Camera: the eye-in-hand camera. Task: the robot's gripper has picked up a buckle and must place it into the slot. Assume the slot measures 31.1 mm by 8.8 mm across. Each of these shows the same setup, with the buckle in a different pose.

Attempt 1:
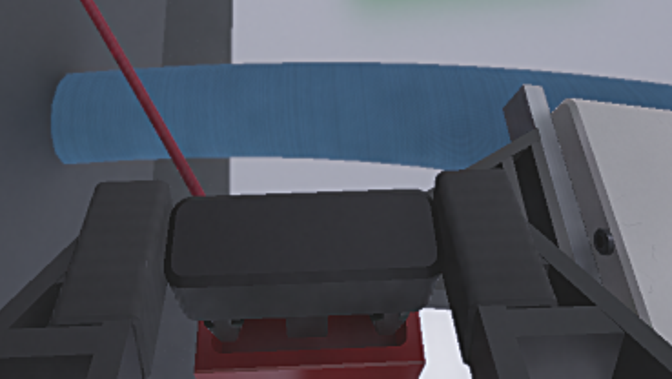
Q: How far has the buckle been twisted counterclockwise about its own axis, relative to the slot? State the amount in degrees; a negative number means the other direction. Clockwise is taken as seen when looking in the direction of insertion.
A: 0

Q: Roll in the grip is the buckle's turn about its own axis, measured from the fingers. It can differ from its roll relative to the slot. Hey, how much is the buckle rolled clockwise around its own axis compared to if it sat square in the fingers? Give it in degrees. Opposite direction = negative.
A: 0

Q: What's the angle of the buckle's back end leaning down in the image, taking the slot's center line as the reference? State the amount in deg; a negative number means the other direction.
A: 0

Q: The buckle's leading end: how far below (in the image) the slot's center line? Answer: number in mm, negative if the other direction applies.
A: 0.0

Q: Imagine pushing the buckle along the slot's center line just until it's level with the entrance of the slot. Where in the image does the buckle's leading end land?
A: (307, 317)

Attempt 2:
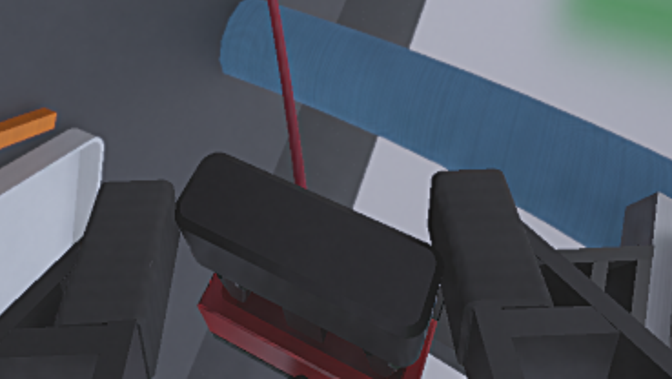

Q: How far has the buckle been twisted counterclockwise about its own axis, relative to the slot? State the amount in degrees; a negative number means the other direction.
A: -1

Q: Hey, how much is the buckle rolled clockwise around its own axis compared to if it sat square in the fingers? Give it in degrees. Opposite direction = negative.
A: 27

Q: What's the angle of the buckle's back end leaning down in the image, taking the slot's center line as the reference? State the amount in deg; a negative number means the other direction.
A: -2

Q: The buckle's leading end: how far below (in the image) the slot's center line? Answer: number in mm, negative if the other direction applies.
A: 0.0

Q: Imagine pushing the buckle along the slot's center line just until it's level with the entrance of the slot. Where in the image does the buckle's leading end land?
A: (316, 312)

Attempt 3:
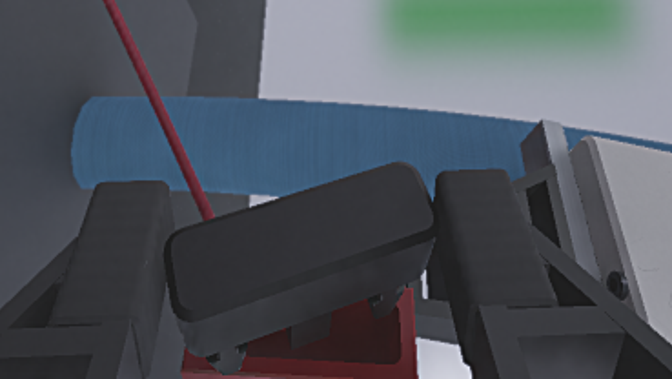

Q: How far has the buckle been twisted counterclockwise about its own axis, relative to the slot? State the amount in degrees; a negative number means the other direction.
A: 21

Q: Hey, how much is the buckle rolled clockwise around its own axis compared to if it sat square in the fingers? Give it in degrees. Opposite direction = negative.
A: -16

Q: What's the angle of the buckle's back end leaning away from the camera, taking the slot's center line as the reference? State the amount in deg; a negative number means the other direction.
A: -2

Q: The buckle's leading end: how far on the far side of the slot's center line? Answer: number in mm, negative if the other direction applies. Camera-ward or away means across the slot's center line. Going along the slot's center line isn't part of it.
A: 0.4

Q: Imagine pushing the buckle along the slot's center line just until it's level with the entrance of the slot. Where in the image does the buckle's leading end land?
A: (302, 324)

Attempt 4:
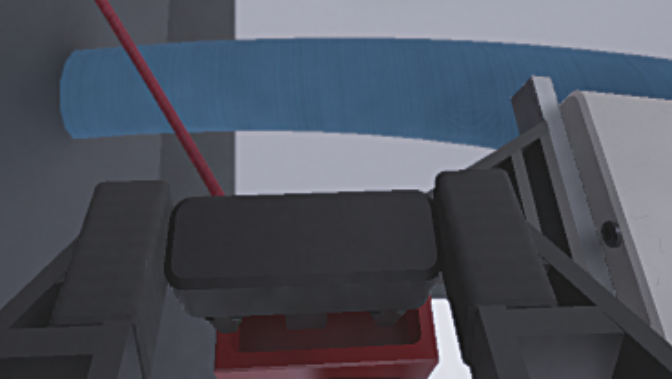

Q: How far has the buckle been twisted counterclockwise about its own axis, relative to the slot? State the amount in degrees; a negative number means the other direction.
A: 0

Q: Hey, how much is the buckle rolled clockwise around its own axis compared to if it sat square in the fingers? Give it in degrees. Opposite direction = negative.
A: 0

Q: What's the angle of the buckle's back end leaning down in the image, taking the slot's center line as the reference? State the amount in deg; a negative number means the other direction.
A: 0

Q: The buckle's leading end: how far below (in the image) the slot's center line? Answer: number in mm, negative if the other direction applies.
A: -0.7

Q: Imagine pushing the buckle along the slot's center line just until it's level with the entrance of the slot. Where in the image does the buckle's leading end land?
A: (306, 312)

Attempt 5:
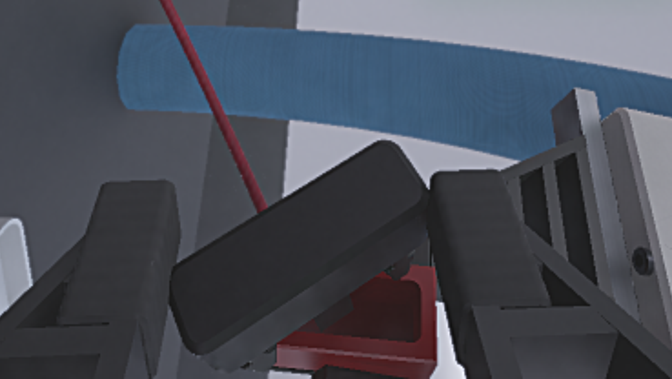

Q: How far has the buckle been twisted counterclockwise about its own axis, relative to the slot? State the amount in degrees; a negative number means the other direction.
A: 35

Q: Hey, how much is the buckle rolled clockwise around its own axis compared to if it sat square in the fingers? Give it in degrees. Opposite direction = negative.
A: -27

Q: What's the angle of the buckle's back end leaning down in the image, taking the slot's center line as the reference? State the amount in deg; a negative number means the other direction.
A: 1

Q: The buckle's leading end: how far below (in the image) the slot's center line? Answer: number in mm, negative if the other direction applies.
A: 0.0

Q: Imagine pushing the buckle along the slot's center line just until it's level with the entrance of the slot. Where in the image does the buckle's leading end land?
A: (325, 302)

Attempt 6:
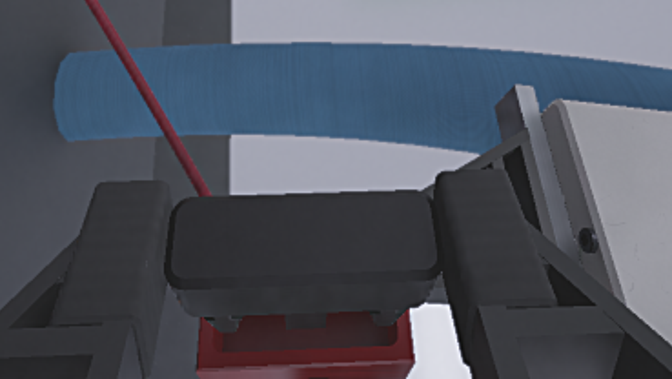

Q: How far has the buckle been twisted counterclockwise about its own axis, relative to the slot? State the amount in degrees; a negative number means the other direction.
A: 0

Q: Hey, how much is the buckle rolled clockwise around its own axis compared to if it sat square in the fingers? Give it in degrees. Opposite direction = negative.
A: 0

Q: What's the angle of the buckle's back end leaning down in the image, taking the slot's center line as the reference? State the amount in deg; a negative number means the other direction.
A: 0

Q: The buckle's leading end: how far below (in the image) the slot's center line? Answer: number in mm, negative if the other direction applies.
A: -0.2

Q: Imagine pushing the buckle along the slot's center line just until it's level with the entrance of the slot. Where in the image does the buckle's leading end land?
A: (305, 317)

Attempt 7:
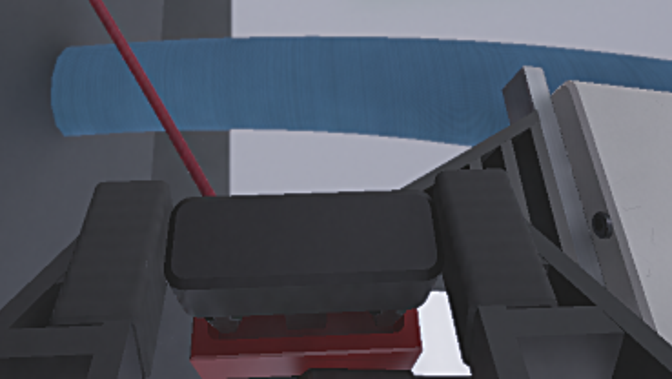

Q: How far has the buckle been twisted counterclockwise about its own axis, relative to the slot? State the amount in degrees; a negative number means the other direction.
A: 0

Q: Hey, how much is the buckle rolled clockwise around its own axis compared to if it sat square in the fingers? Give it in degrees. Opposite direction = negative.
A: 0

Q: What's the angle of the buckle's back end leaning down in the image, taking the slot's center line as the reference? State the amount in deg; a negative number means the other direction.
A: 0

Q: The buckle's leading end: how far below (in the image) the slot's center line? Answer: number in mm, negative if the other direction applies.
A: 0.0

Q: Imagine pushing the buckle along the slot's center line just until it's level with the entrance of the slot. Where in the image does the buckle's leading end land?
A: (305, 304)

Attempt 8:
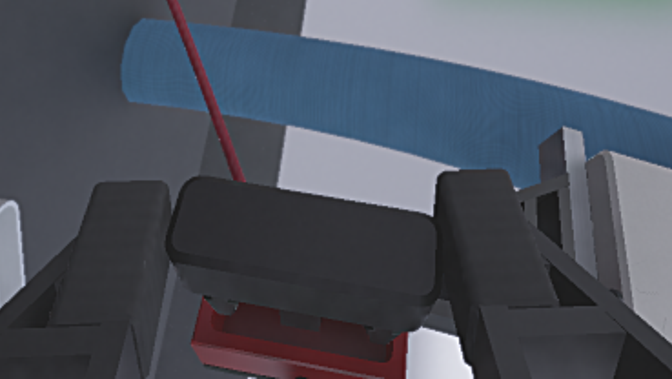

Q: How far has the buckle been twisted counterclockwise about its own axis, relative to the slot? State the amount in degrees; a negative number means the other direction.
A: 0

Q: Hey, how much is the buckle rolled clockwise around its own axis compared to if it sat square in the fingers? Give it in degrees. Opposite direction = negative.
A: 11

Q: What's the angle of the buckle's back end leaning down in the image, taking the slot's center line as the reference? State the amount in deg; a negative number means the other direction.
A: 0

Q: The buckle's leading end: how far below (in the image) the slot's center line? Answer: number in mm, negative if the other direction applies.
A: 0.2

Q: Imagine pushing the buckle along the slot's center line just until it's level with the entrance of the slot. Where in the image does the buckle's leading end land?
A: (304, 318)
